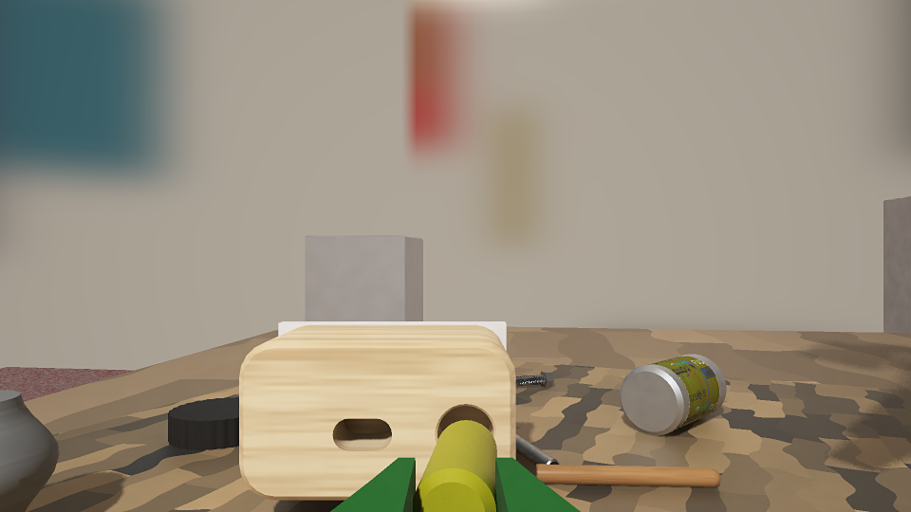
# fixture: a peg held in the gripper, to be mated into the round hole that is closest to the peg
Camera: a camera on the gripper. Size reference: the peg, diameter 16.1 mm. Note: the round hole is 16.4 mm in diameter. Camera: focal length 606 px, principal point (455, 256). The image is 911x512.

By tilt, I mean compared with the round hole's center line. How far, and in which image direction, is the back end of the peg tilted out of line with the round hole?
4° to the left

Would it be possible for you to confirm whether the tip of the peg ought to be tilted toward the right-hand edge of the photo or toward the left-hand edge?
It ought to be tilted toward the left-hand edge.

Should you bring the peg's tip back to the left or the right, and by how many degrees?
The left, 4°

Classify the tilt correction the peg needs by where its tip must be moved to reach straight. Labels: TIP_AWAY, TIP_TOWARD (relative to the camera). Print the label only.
TIP_TOWARD

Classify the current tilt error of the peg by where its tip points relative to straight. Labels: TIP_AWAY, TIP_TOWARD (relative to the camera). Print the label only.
TIP_AWAY
